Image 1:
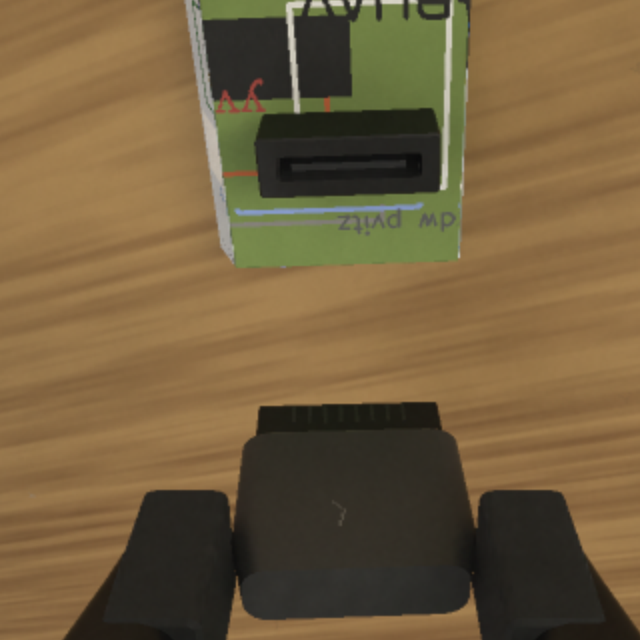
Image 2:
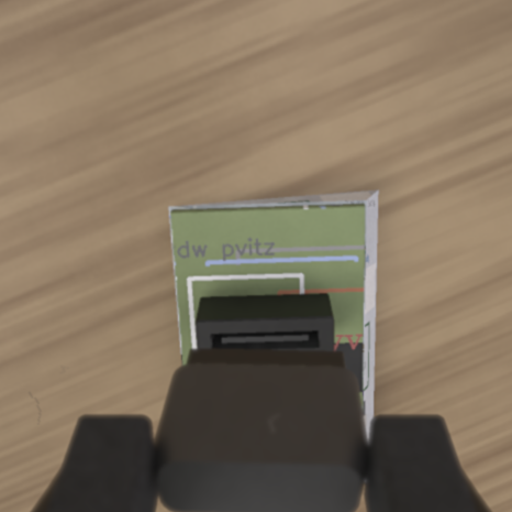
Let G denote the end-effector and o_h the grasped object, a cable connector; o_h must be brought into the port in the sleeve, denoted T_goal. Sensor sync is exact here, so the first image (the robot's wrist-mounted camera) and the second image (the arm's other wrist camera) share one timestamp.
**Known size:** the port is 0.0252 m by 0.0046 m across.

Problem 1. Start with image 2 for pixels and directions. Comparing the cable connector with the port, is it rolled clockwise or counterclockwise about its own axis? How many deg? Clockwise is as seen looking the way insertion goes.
Clockwise, 2°

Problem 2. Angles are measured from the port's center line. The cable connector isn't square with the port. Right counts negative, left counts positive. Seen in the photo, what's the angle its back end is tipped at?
2°

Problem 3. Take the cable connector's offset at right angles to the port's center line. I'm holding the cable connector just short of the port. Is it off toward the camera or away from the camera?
It's off toward the camera.

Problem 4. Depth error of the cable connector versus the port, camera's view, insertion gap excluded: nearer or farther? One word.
nearer

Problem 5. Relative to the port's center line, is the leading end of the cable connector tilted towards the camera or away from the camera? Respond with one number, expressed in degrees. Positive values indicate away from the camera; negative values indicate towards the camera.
-1

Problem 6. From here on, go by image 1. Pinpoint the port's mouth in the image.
(348, 167)

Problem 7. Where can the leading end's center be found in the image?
(348, 414)

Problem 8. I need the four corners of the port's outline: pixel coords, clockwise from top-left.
(274, 157), (421, 152), (421, 177), (277, 182)

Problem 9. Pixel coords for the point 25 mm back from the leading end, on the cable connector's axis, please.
(355, 563)

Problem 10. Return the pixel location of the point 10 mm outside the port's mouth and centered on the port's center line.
(348, 193)

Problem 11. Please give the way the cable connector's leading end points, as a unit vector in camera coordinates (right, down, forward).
[-0.04, -0.50, 0.87]

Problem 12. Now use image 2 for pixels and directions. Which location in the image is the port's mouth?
(265, 340)

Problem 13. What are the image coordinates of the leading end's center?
(266, 360)

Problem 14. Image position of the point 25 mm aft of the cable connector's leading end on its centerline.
(260, 468)

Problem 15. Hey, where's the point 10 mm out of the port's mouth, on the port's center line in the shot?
(265, 364)

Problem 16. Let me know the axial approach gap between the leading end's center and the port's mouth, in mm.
40.5 mm

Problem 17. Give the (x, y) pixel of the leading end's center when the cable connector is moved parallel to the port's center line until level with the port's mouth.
(265, 262)

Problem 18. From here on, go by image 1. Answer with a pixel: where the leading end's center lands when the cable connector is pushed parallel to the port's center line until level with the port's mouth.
(348, 263)
